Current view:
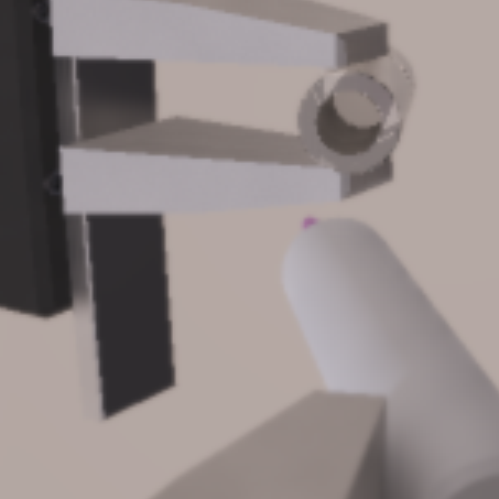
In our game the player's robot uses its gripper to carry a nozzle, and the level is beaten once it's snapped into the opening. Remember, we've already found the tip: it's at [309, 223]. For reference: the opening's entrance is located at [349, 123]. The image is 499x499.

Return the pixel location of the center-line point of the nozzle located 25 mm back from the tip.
[337, 270]

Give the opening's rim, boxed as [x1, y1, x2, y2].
[316, 90, 382, 155]

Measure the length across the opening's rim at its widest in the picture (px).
66

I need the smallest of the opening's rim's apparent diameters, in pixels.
64

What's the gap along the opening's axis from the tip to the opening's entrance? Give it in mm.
Hard to tell from nearly end-on: roughly 30 to 57 mm. A side view would help.

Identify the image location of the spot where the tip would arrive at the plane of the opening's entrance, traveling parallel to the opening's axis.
[349, 145]

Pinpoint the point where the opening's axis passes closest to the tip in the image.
[309, 196]

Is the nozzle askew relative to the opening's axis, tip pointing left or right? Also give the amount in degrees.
15° left

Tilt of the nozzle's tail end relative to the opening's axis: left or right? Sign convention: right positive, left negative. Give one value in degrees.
15

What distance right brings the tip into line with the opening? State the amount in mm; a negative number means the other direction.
0.1

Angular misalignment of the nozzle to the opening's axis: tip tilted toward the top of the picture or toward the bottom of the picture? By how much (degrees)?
1° down

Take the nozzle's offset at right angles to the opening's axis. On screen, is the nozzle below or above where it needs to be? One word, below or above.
below

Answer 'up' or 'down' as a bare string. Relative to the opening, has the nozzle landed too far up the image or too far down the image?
down
